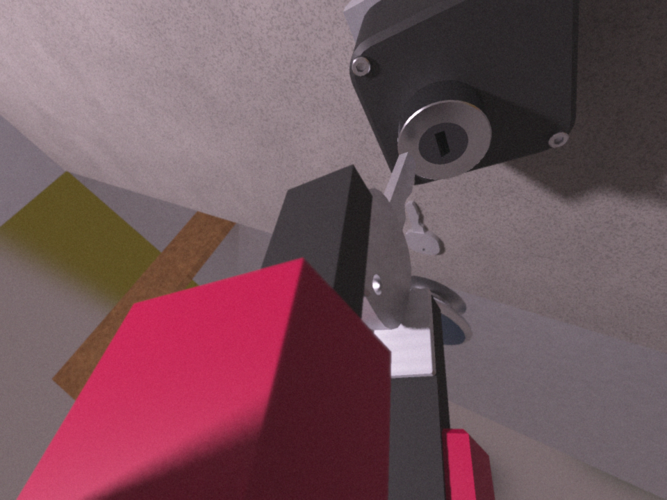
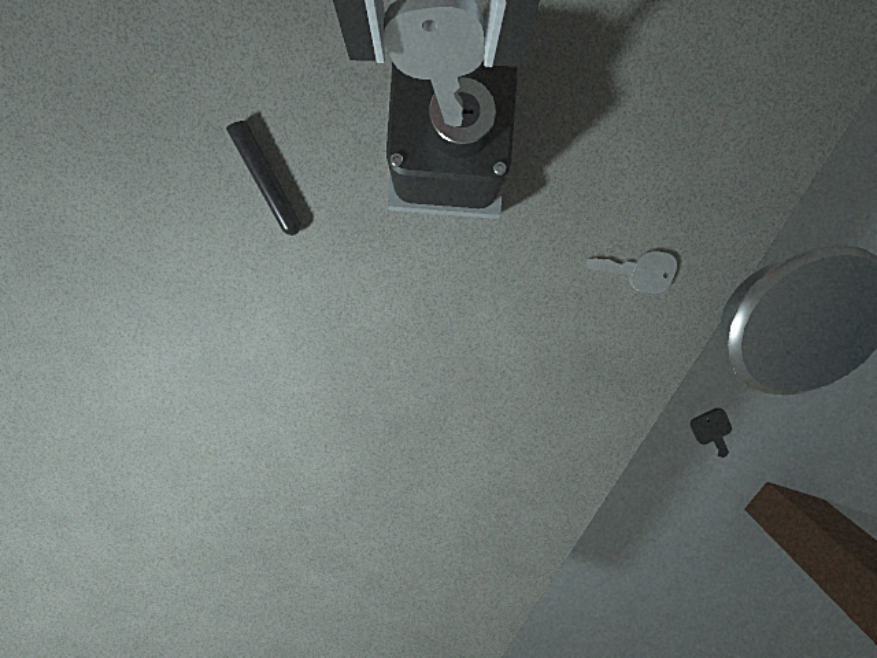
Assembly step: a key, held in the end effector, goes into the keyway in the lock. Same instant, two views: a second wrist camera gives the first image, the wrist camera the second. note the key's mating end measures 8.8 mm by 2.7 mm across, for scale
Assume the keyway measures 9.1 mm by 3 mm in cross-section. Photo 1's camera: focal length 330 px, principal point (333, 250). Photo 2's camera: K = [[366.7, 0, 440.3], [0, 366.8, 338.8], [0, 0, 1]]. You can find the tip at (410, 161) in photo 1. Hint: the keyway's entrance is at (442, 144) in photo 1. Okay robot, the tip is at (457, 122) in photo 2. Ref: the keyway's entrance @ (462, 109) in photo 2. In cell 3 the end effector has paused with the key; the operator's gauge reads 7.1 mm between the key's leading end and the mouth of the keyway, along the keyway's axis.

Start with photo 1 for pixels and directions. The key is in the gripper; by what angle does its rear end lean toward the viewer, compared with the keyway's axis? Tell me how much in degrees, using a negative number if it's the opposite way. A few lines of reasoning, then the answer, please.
Tip at (410, 161)
50 mm back along its center line: (372, 274)
If it were straight, that would be at (408, 302)
The difference has a component of 23.7 px toward the viewer
At about 2.73 px/mm, that's 23.7 / 2.73 = 8.7 mm
Its rear end leans asin(8.7 / 50) = 10° that way, so its tip points away from the viewer
Answer: 10

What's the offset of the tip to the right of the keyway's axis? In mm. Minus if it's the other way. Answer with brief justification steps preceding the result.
Tip at (410, 161), keyway at (442, 144)
Gap along the axis ≈ 7.1 mm
Pushed straight in, it lands at (410, 148)
Its miss has a component of 32.8 px to the left
Scale that way ≈ 3.3 px/mm
Offset = 32.8 / 3.3 = 9.9 mm
Answer: -9.9

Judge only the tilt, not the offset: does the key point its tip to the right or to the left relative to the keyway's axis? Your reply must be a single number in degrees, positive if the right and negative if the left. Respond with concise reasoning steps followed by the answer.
Tip at (410, 161)
50 mm back along its center line: (372, 274)
If it were straight, that would be at (408, 302)
The difference has a component of 30.9 px to the left
At about 4.85 px/mm, that's 30.9 / 4.85 = 6.4 mm
Its rear end leans asin(6.4 / 50) = 7° that way, so its tip points to the right
Answer: 7

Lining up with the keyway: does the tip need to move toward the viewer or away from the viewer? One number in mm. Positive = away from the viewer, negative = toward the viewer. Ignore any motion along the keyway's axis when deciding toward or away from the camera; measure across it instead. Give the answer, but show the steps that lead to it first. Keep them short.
Photo 1: tip at (410, 161), keyway at (442, 144)
Photo 2: tip at (457, 122), keyway at (462, 109)
Let g be the gap along the axis, d the offset away from photo 1's camera, and s the offset to the right in photo 1
s ≈ -10.0 mm
In photo 1 it looks 3.3 mm out along the axis: 0.55 g + 0.83 d + 0.07 s = 3.3
In photo 2 it looks -1.5 mm across the axis (right is positive): 0.99 d + 0.16 s = -1.5
Solving: g = 7.1 mm, d = 0.1 mm
Answer: -0.1
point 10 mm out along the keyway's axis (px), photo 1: (444, 163)
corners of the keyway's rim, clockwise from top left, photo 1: (434, 133), (444, 130), (451, 154), (441, 157)
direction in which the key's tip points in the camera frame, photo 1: [0.31, -0.64, 0.70]
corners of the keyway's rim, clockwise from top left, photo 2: (452, 105), (473, 107), (473, 114), (451, 112)
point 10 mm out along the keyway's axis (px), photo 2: (465, 94)
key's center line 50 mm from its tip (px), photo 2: (432, 27)
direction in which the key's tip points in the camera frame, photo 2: [0.18, -0.07, 0.98]
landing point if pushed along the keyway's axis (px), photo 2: (456, 132)

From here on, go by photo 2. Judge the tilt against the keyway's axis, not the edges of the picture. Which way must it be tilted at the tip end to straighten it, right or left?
left

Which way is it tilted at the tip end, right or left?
right

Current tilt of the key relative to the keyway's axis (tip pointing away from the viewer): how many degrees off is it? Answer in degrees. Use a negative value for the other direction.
6

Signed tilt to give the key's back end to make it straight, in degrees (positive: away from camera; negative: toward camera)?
+6°
